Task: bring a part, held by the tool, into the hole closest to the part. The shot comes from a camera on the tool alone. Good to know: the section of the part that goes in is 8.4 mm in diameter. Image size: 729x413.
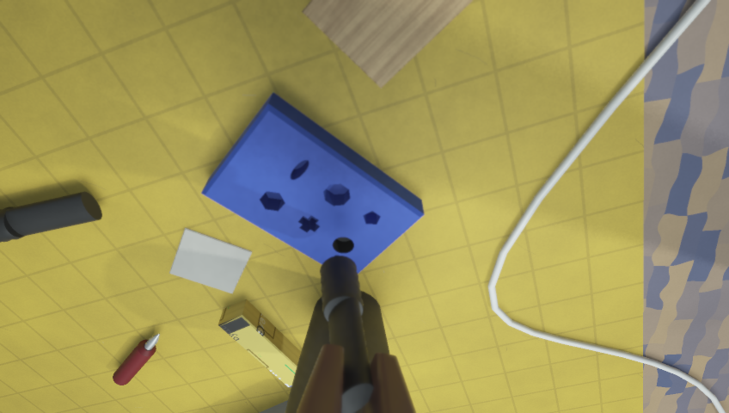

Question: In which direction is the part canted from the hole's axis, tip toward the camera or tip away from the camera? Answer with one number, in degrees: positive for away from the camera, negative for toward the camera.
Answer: 8
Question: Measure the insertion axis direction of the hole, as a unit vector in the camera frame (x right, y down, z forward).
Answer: [0.00, -0.58, 0.81]
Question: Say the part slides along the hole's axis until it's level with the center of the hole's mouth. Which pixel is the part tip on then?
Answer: (338, 236)
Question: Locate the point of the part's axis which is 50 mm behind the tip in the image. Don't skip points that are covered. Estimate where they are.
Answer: (348, 351)
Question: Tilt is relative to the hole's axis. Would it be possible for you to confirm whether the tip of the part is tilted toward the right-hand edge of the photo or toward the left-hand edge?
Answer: It is tilted toward the left-hand edge.
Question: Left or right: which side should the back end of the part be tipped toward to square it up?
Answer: Left
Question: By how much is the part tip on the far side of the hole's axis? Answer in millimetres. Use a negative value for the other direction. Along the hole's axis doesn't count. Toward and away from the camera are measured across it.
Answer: -4.6
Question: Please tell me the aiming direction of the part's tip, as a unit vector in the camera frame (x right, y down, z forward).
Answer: [-0.12, -0.47, 0.87]
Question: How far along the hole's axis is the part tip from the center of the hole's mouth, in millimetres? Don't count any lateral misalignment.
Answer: 13.7 mm
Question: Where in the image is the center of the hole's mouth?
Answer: (343, 245)
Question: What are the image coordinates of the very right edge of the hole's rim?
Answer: (354, 246)
